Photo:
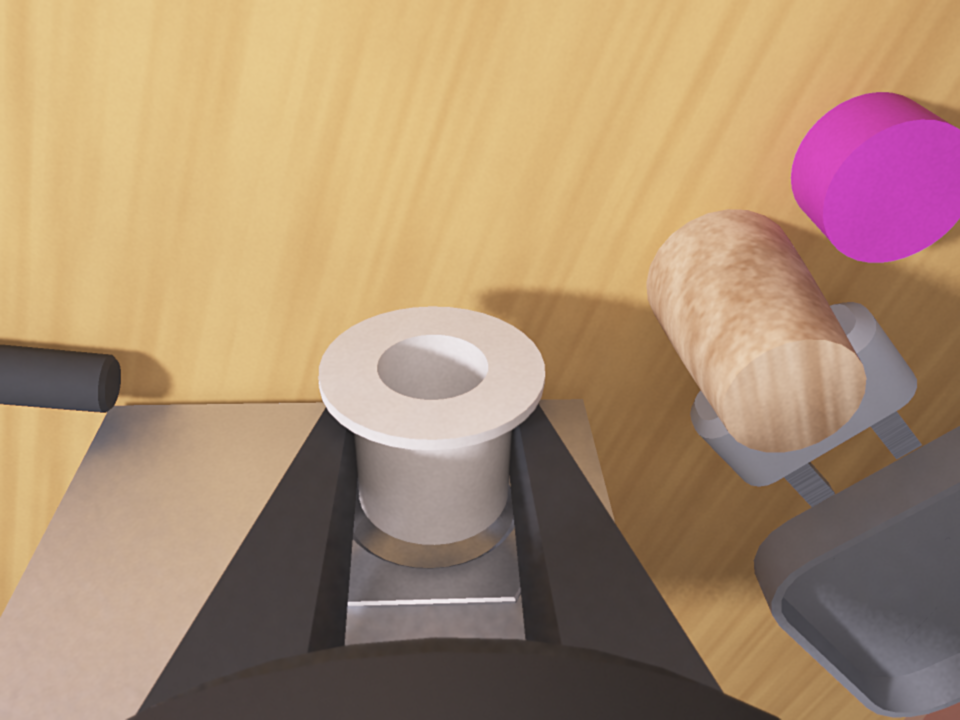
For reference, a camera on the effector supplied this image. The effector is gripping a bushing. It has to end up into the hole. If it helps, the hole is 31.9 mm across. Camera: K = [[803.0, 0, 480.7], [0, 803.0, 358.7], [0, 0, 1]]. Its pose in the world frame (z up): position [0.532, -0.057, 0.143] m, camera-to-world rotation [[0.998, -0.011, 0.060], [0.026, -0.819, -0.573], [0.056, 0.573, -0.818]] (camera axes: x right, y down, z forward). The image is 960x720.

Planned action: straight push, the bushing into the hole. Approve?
Yes. It's lined up and straight, so guide it straight in.

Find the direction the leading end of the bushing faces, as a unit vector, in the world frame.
[0.00, -1.00, -0.01]

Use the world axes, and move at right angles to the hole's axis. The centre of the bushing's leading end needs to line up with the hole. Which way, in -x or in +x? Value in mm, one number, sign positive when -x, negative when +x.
0.6

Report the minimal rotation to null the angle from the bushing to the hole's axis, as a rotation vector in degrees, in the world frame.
[0, 0, 0]
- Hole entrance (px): [431, 497]
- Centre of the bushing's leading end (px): [434, 487]
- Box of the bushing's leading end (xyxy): [359, 439, 508, 544]
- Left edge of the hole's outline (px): [346, 499]
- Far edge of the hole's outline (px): [430, 442]
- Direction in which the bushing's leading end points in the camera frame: [-0.03, 0.82, 0.58]
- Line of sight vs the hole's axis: 45°
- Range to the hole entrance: 15.5 cm
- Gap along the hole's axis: 3.9 mm
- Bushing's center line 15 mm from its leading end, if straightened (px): [433, 425]
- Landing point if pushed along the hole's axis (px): [434, 503]
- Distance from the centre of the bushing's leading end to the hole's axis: 1.6 mm
